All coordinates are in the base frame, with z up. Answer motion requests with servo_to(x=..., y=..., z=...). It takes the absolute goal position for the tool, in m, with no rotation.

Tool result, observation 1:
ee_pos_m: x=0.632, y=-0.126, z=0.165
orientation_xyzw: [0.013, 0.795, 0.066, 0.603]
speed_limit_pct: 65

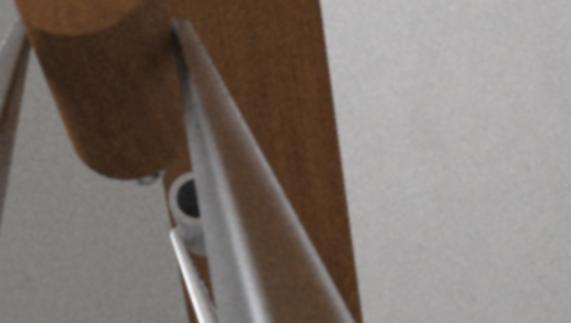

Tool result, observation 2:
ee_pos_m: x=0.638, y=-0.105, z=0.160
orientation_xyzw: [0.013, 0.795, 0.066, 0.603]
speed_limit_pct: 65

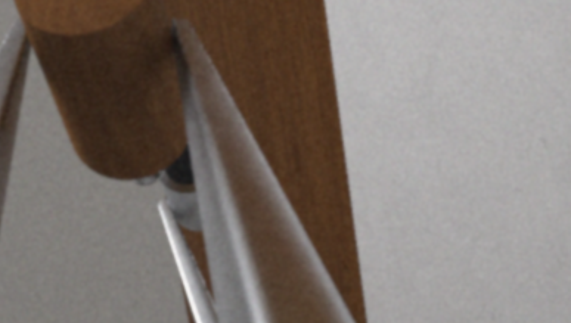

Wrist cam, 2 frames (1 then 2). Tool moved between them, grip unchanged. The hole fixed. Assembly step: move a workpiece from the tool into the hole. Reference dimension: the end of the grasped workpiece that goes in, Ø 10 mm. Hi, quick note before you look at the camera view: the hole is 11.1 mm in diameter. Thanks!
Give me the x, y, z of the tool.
x=0.638, y=-0.105, z=0.160
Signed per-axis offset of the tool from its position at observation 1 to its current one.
x=0.006, y=0.021, z=-0.005
